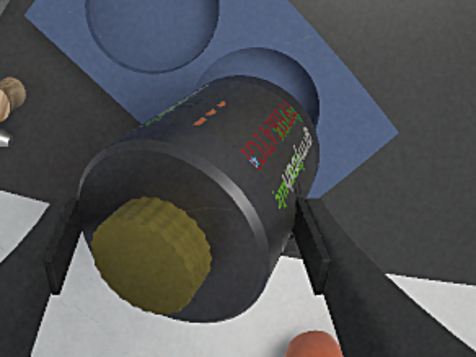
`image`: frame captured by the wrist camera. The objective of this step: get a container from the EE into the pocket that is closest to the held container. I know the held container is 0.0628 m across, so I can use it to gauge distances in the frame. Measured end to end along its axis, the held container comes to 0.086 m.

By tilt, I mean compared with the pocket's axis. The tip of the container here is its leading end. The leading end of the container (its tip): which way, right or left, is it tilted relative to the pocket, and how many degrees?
Right, 20°
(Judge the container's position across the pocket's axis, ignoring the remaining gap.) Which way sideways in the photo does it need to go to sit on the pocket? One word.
right
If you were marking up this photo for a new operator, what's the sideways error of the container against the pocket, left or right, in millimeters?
Left, 6 mm
